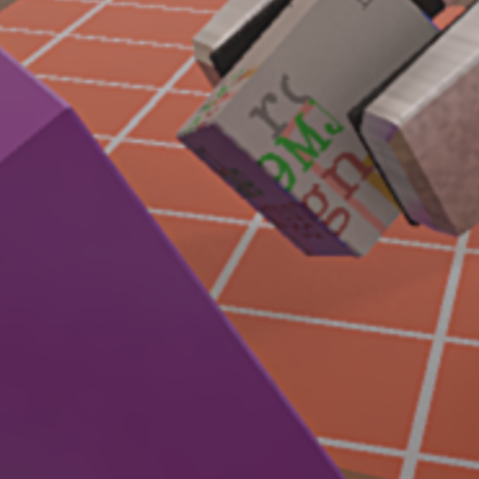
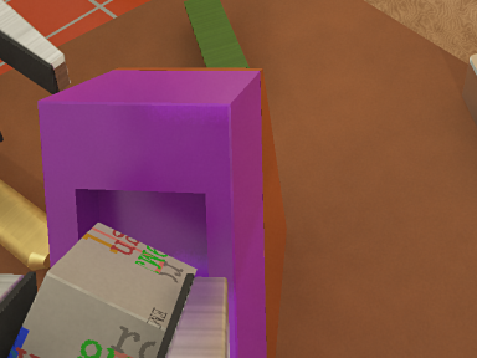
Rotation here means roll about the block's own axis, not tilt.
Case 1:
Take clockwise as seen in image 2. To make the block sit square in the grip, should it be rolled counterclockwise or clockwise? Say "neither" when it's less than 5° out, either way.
Counterclockwise
